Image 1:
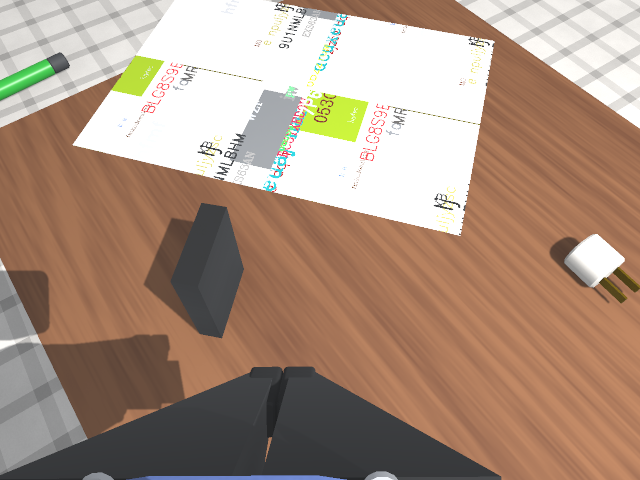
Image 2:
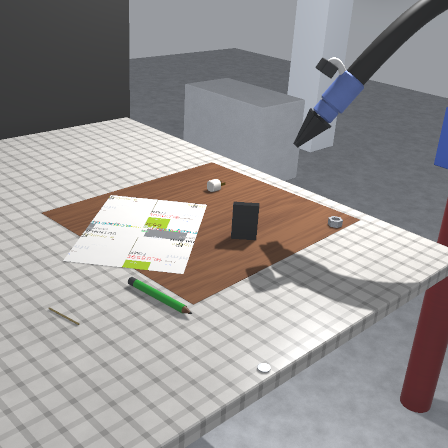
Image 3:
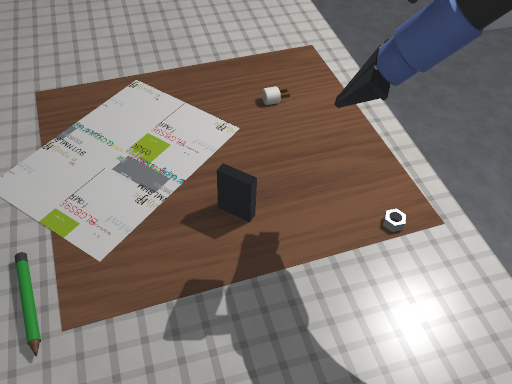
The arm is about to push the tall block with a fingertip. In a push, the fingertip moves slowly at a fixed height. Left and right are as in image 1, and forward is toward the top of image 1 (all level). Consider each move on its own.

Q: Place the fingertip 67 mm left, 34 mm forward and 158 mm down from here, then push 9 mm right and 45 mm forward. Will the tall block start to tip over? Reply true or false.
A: false

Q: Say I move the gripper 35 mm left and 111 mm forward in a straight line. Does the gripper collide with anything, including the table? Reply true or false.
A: false

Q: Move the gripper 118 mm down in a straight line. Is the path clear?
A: Yes
